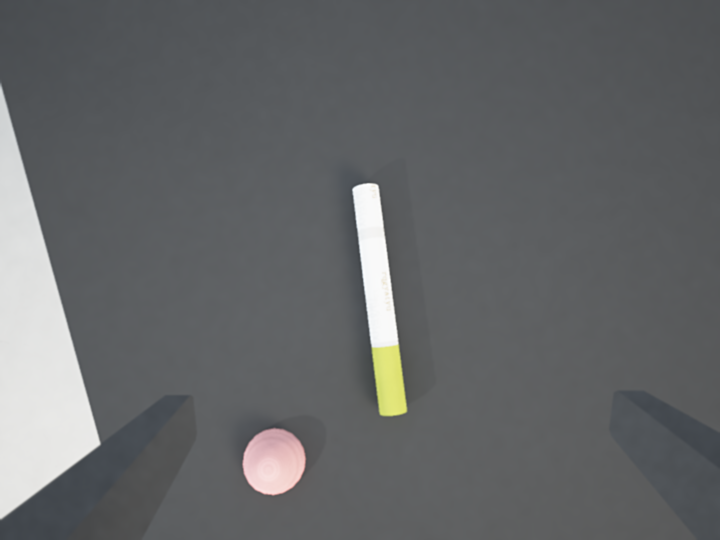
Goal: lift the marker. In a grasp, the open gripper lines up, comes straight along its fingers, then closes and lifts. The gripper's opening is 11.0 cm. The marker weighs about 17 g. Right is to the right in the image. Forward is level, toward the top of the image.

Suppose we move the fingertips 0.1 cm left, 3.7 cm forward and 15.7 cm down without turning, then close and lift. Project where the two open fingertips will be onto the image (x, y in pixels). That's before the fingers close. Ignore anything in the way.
(289, 303) and (466, 301)

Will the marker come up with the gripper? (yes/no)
yes

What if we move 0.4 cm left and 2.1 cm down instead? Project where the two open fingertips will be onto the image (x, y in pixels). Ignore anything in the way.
(206, 401) and (561, 398)

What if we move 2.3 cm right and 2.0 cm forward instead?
(284, 337) and (693, 333)

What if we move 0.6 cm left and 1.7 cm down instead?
(195, 403) and (559, 400)
